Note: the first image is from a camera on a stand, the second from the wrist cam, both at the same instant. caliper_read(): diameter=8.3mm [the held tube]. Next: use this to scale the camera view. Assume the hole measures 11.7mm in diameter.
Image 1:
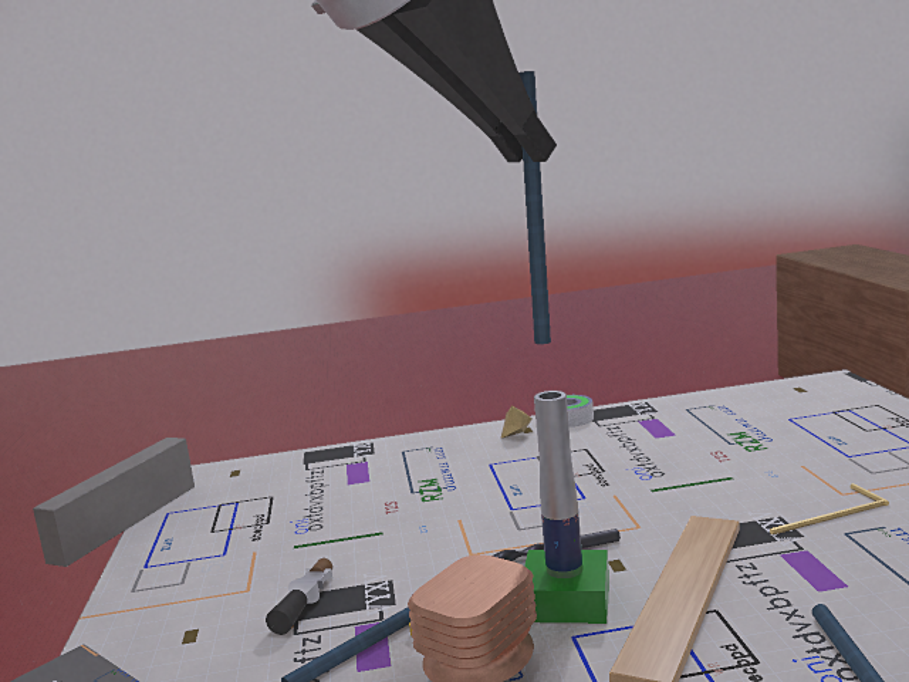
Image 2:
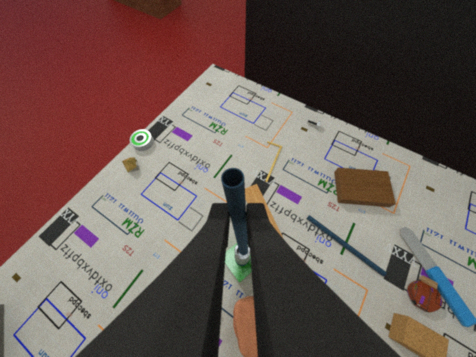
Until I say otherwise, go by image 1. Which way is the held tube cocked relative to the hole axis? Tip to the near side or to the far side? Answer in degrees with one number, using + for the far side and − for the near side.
-5

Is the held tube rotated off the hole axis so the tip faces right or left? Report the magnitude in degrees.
left, 1°

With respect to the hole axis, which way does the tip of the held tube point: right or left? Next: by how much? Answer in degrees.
left, 1°

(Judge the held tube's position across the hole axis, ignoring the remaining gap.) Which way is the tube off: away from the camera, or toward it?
toward

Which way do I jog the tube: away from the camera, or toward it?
away

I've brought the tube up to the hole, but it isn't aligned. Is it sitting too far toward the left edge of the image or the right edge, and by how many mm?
The left edge, 1 mm

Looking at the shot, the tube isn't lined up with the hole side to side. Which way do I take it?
Right
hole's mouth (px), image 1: (550,395)
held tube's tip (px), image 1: (542,342)
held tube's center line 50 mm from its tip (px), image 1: (536,242)
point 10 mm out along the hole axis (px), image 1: (548,376)
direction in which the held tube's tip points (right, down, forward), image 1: [0.08, 0.98, 0.16]
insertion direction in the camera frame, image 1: [0.10, 0.96, 0.24]
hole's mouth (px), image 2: (242,250)
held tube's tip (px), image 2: (243,250)
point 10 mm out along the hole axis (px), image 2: (242,249)
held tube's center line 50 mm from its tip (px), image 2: (241,236)
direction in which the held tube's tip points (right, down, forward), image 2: [0.05, 0.49, 0.87]
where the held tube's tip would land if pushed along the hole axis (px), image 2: (243,253)
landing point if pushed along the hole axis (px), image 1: (547,397)

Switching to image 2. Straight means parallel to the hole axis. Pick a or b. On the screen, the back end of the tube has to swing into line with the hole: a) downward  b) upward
a

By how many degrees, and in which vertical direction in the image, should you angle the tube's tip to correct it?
4° up
